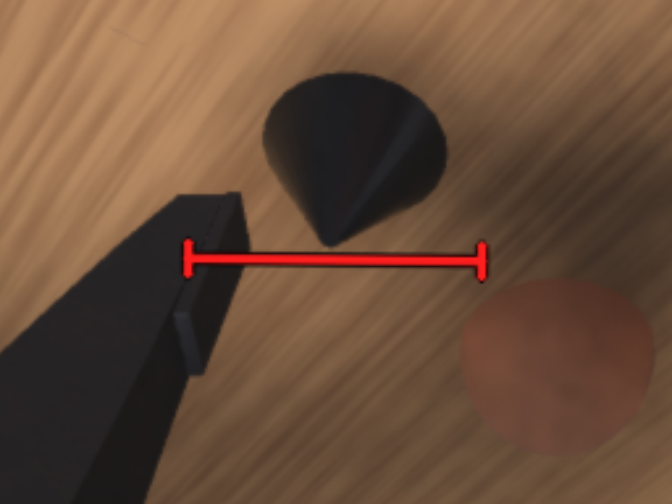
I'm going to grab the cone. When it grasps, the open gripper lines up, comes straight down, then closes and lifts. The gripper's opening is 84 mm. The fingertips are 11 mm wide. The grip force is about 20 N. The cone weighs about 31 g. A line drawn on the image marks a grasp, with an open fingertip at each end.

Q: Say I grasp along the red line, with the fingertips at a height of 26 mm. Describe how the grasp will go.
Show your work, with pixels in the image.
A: Open fingertips: (188, 258) and (481, 261)
Way in: clear.
Between the pads: nothing. They close 4 mm to the side of it.
Answer: The fingers miss it, and close on air.
